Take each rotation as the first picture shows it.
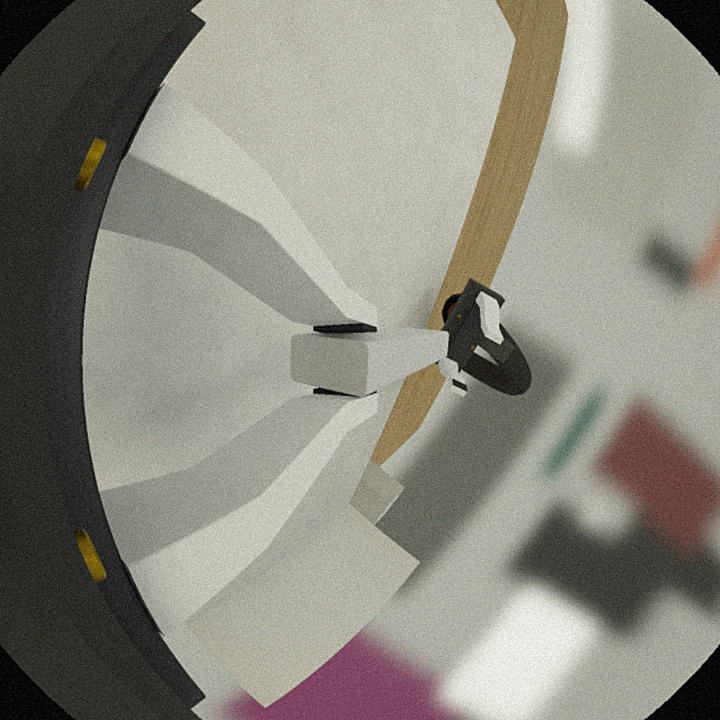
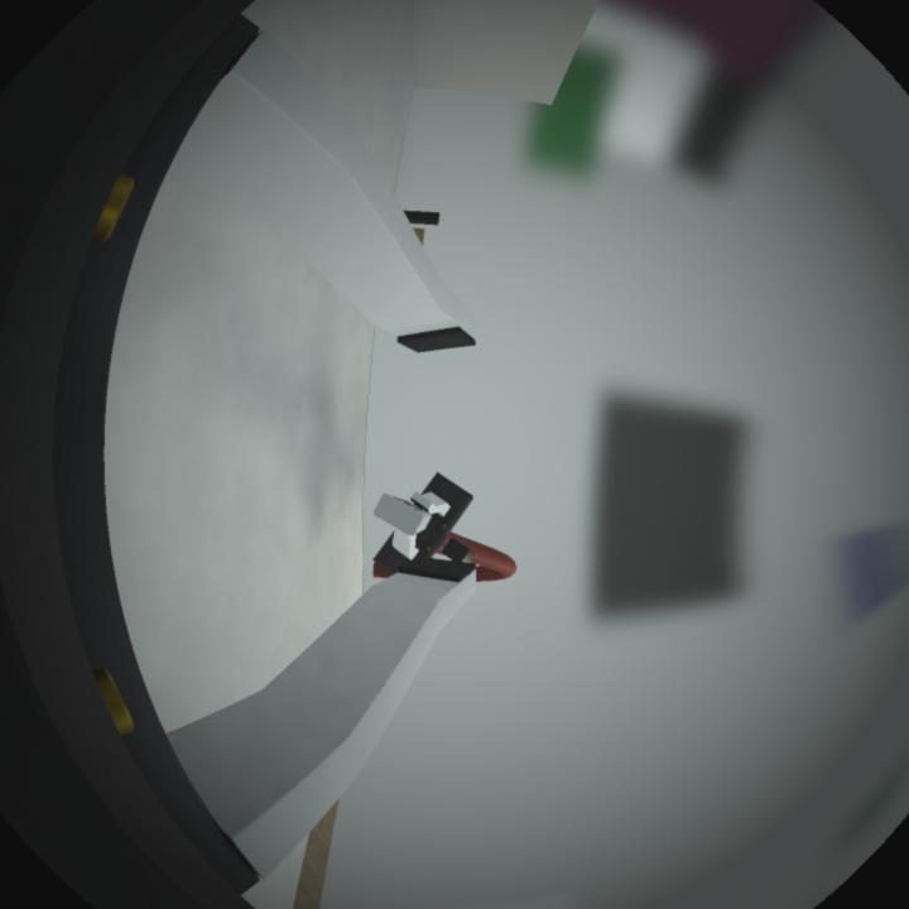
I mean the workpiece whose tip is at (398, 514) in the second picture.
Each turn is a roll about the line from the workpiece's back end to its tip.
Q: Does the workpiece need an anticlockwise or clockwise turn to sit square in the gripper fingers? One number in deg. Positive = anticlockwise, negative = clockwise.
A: 8
